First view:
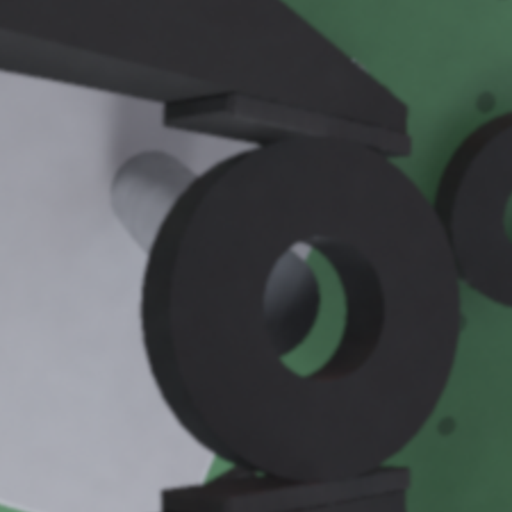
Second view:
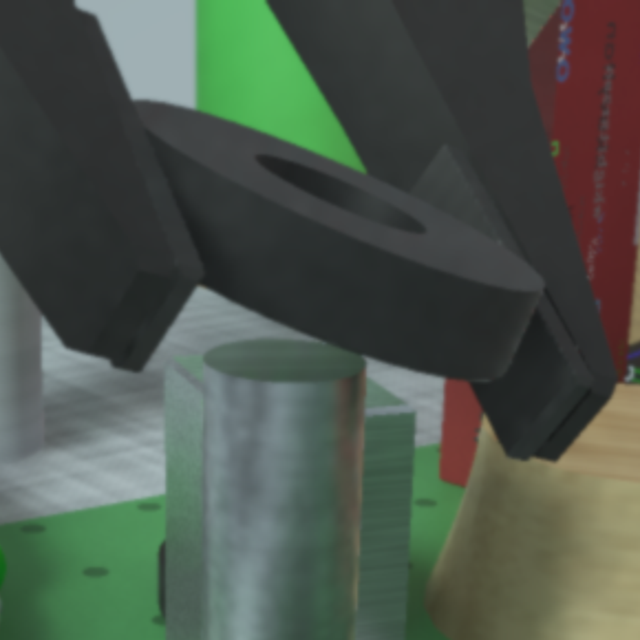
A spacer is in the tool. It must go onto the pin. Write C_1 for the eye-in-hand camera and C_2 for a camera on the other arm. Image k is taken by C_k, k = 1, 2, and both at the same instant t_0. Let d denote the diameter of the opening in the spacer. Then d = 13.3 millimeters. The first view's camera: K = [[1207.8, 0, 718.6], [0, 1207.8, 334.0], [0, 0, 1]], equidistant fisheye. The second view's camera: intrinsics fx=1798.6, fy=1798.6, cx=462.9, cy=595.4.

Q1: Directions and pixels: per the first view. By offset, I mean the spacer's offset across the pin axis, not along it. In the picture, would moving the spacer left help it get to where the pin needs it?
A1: Yes
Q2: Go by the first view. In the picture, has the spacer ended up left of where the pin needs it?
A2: No
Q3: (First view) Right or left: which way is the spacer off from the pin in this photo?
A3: It's off to the right.
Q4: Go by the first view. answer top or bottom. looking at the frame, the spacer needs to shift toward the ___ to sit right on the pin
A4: bottom
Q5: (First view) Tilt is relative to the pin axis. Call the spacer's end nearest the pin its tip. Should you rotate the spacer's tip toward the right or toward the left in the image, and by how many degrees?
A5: Toward the right, 13.7°
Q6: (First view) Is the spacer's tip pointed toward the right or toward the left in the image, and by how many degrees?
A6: Toward the left, 13.7°
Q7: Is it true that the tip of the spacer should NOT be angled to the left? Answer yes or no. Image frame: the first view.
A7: yes
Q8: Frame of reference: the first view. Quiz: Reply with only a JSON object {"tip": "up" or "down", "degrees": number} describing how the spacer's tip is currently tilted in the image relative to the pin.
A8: {"tip": "down", "degrees": 14.8}
